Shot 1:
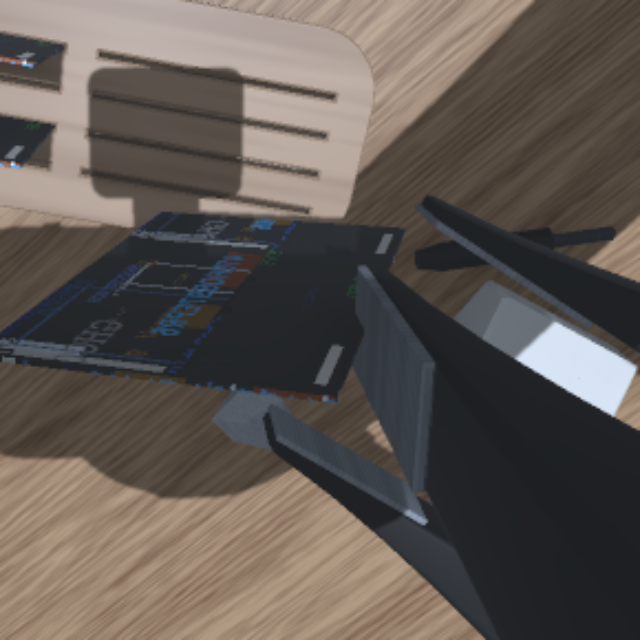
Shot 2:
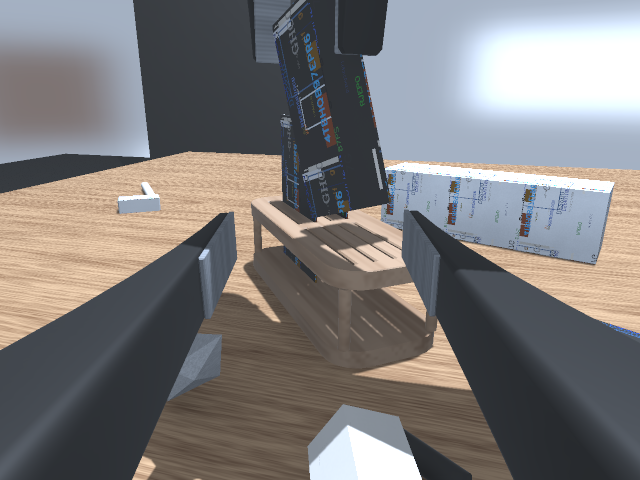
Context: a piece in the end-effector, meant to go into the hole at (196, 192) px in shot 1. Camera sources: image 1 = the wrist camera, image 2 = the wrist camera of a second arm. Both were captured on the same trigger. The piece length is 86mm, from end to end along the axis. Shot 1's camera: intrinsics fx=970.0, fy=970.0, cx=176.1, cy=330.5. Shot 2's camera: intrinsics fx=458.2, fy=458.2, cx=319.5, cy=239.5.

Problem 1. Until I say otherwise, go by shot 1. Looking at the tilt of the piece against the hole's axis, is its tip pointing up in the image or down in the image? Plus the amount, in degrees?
Up, 2°
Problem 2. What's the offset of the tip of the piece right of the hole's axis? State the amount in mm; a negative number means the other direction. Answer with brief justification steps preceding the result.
Tip at (279, 221), hole at (196, 192)
Gap along the axis ≈ 18.9 mm
Pushed straight in, it lands at (270, 203)
Its miss has a component of 74.5 px right
Scale that way ≈ 4.24 px/mm
Offset = 74.5 / 4.24 = 17.6 mm
Answer: +17.6
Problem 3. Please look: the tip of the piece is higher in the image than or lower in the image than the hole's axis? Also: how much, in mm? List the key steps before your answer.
Tip at (279, 221), hole at (196, 192)
Gap along the axis ≈ 18.9 mm
Pushed straight in, it lands at (270, 203)
Its miss has a component of 11.2 px down in the image
Scale that way ≈ 4.2 px/mm
Offset = 11.2 / 4.2 = 2.7 mm
Answer: Lower, 2.7 mm
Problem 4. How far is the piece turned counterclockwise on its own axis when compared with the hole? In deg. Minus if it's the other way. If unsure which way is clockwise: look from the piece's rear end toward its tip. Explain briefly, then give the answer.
Across its tip, its midline runs from (167, 213) to (398, 229)
Matched to the hole, that would run from (169, 193) to (395, 251)
So it's rolled about 11° counterclockwise
Answer: +11
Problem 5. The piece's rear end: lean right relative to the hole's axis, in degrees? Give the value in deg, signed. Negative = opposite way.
-19
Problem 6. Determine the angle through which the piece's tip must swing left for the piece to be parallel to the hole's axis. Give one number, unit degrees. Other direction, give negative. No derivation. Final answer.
+19
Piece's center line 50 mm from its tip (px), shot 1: (215, 294)
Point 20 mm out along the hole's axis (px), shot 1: (198, 210)
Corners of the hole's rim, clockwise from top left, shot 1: (86, 170), (305, 208), (304, 213), (85, 175)
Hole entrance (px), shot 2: (327, 243)
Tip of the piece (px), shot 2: (346, 211)
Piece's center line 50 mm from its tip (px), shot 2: (321, 86)
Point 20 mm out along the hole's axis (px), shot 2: (327, 199)
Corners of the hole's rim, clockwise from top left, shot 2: (304, 228), (307, 228), (355, 262), (352, 263)
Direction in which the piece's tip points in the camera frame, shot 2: [0.20, 0.98, 0.06]
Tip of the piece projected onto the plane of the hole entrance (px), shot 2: (345, 256)
